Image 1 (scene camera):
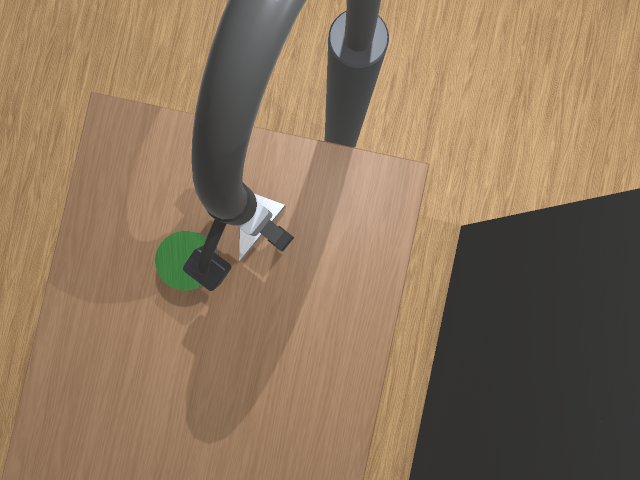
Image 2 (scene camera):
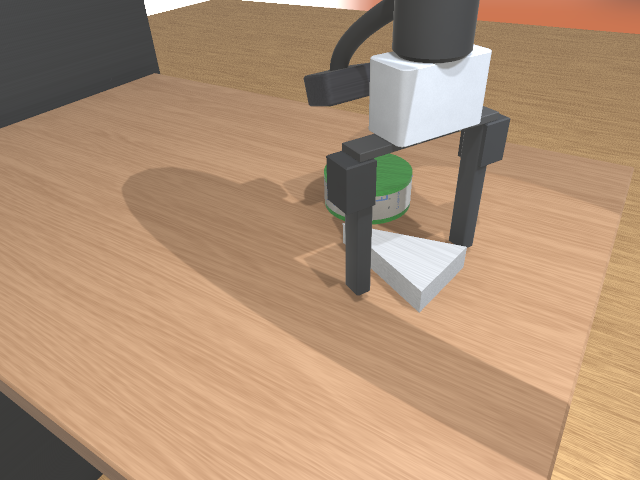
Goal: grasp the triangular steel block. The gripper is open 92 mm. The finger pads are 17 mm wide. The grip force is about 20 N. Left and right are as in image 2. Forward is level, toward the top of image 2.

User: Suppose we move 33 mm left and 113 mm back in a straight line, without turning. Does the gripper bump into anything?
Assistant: Yes
